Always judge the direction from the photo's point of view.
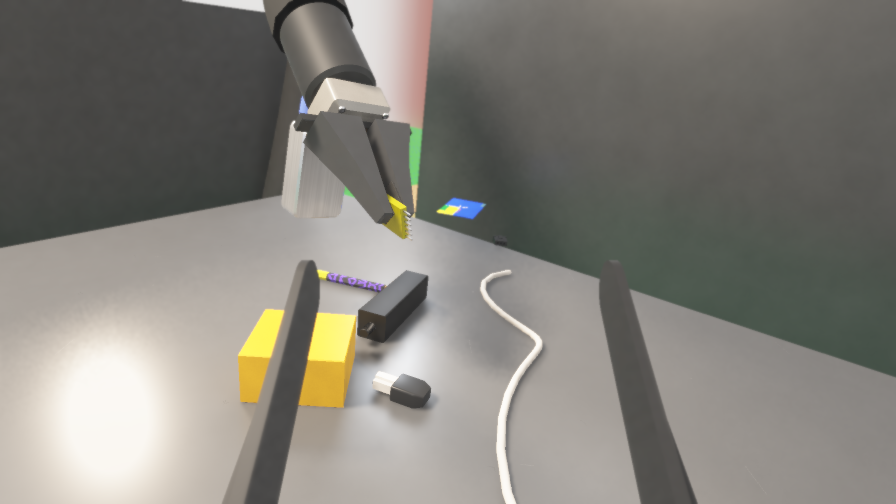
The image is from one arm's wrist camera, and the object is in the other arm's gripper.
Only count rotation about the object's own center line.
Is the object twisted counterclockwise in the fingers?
Yes
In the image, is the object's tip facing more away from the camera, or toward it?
Toward
